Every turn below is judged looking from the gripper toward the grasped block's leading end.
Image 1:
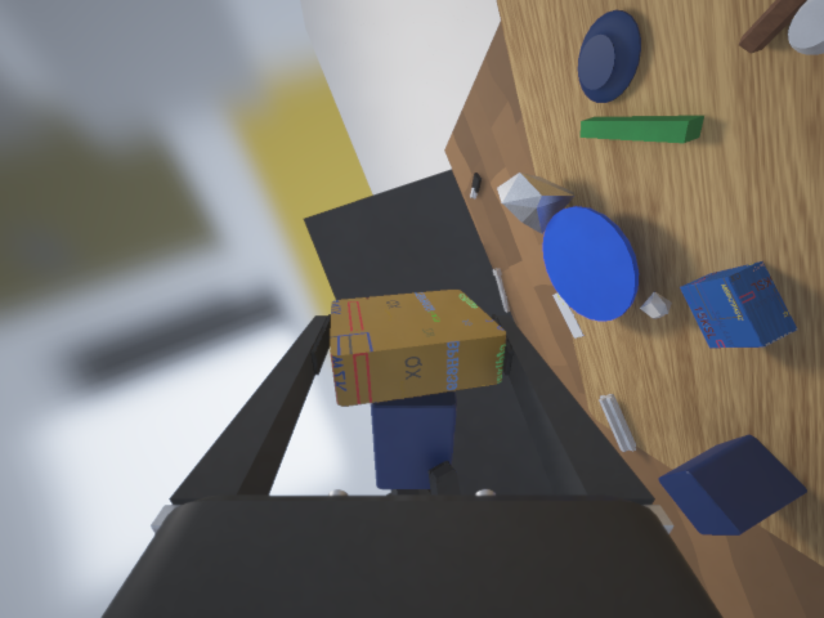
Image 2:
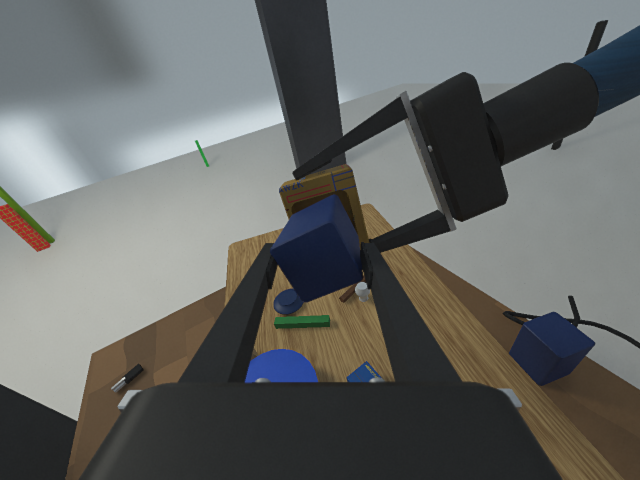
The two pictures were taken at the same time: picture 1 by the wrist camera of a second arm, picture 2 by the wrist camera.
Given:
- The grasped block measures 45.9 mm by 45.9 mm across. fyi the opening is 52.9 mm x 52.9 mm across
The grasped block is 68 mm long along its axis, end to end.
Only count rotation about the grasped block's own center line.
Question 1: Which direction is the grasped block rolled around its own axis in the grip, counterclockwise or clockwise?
counterclockwise

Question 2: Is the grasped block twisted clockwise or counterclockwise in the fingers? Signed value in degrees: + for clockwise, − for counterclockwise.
-28

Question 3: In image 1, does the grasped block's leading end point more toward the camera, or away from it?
toward
